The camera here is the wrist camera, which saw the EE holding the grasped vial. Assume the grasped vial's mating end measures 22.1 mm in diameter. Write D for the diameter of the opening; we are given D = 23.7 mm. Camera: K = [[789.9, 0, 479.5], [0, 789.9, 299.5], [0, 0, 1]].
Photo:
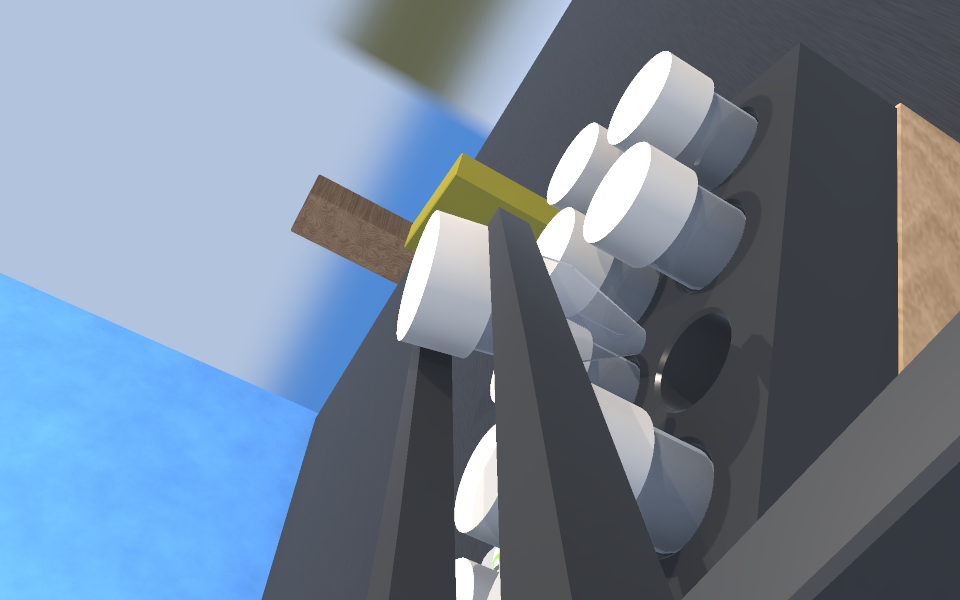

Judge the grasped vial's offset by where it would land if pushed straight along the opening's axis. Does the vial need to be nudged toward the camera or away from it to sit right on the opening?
Away from it
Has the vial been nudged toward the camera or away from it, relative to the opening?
Toward it
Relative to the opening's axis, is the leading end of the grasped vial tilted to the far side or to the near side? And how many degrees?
0.5 degrees to the near side
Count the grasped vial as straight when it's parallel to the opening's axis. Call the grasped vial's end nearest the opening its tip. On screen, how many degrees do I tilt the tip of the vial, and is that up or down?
10.2°, down
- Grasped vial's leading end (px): [639, 341]
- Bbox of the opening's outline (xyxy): [657, 311, 728, 408]
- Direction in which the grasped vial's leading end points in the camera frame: [0.93, 0.28, 0.23]
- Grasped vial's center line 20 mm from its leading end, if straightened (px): [559, 299]
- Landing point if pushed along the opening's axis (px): [699, 373]
